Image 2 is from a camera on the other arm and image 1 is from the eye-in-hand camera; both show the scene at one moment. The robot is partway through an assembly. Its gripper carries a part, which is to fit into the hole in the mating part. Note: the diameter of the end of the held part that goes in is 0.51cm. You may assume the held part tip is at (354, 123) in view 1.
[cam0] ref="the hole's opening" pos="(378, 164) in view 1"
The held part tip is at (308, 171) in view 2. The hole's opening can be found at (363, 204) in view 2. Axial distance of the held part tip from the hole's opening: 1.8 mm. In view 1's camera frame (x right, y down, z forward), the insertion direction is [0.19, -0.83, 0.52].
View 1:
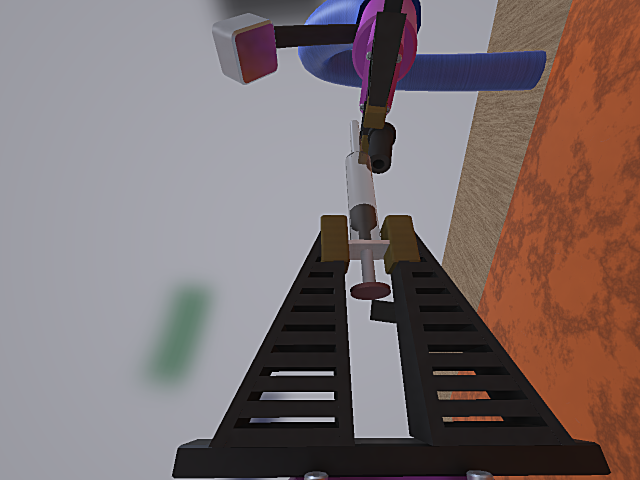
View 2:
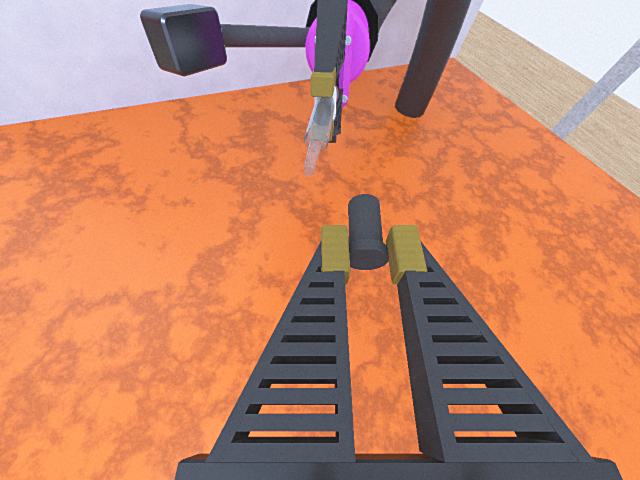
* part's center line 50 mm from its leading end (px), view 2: (322, 117)
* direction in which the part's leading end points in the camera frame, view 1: [0.00, -0.88, 0.48]
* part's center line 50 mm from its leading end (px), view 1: (362, 210)
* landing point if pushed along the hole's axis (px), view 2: (308, 175)
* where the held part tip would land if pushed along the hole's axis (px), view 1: (354, 121)

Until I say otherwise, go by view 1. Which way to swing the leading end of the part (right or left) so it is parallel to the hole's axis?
right

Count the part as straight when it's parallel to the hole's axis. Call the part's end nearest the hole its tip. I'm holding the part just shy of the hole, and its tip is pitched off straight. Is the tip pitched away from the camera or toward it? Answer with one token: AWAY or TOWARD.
TOWARD

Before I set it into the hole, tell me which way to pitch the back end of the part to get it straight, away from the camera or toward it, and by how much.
Toward the camera by 3.6°
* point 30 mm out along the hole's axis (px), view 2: (361, 156)
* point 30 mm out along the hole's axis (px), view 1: (373, 206)

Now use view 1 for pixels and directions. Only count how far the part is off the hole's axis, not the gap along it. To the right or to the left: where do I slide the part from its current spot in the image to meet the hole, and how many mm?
To the right, 15.2 mm

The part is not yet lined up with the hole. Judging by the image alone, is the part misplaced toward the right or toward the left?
Toward the left

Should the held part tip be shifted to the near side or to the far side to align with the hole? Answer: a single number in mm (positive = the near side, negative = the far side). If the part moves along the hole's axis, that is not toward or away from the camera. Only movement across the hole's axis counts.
-22.7

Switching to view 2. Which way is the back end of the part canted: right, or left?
It's canted right.
